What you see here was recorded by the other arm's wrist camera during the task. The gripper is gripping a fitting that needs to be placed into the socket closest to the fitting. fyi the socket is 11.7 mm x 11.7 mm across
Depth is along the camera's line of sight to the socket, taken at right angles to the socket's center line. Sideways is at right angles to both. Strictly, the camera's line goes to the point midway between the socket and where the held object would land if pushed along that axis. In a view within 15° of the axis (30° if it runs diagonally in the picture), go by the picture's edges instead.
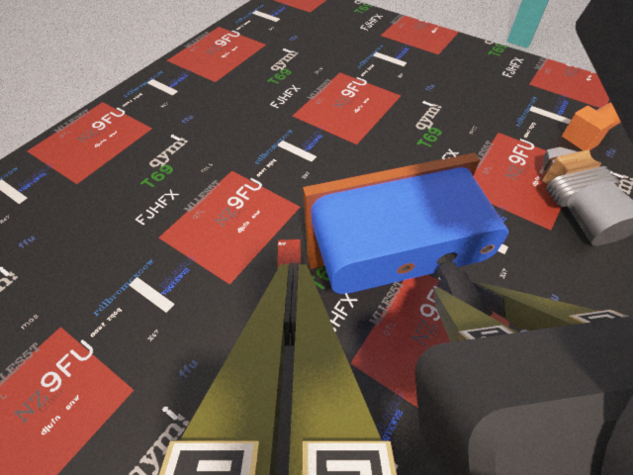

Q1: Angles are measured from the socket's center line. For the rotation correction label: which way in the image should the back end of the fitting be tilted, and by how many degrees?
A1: Right, 3°
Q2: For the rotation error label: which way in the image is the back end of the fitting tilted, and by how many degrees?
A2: Left, 3°
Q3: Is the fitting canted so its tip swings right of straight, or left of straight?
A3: Right
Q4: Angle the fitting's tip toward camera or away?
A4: away
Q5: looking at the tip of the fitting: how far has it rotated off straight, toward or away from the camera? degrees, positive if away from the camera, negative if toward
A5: -6°
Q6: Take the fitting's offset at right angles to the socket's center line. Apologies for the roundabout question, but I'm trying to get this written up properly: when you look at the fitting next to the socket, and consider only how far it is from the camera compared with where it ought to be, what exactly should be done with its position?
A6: Move it closer to the camera
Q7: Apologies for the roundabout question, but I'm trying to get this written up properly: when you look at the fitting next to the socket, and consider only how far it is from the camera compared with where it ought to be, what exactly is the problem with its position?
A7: It's too far from the camera
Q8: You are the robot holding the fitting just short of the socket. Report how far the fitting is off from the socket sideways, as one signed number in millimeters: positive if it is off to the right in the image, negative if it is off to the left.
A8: -2.5 mm
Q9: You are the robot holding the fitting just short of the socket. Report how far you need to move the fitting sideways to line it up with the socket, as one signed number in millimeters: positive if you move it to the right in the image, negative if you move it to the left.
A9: +2.5 mm
